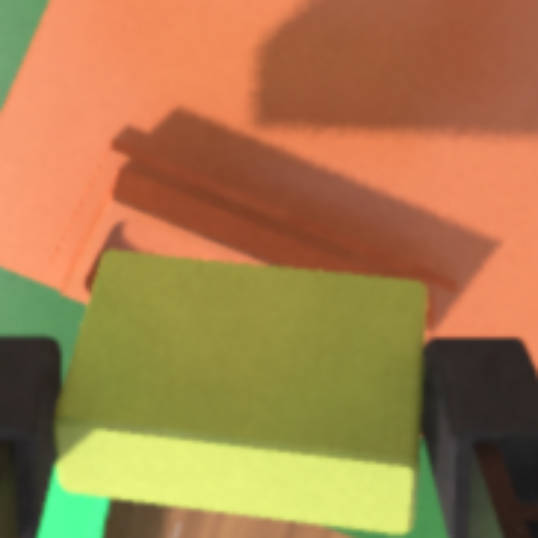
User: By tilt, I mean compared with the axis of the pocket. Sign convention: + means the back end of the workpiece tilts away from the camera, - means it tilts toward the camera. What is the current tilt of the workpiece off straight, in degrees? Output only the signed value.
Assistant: +3.1
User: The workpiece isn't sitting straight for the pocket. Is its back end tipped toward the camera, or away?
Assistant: Away
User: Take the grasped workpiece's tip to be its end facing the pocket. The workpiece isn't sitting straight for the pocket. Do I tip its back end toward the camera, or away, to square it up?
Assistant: Toward
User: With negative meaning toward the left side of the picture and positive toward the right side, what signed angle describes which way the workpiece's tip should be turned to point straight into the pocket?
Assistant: -1.7°
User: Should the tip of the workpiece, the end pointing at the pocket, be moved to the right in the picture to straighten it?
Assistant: No
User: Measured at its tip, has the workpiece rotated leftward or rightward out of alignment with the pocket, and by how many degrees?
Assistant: Rightward, 1.7°
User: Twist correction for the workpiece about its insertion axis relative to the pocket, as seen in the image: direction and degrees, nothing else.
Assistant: clockwise 24.0°
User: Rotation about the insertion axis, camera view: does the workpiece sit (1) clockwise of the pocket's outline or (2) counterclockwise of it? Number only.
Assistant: 2
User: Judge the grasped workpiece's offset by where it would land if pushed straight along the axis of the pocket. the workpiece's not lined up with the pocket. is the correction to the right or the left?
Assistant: to the left
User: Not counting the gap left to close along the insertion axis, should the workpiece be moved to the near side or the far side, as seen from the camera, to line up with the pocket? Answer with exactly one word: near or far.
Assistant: far
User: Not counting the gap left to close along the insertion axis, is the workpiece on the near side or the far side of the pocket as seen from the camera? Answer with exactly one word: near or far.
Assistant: near
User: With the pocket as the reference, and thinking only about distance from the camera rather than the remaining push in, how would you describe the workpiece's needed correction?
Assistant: Further from the camera
